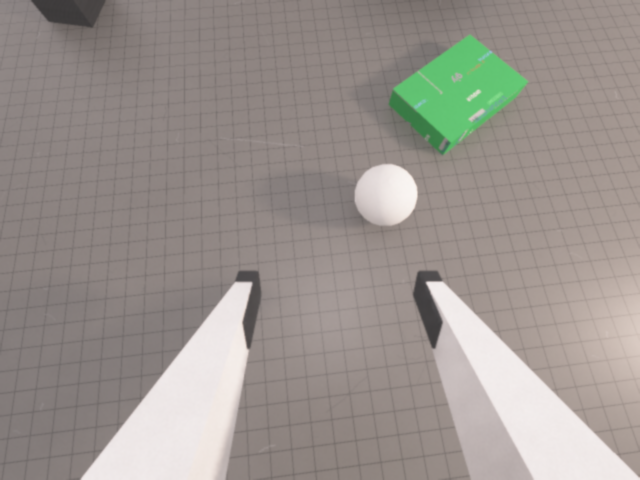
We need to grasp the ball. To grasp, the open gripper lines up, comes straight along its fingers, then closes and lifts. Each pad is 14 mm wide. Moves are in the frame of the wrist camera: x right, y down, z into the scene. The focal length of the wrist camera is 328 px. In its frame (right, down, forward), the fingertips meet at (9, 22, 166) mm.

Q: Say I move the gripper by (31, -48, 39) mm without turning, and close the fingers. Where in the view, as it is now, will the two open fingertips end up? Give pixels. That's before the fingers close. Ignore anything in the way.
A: (321, 197) and (446, 198)

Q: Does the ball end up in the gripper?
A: Yes
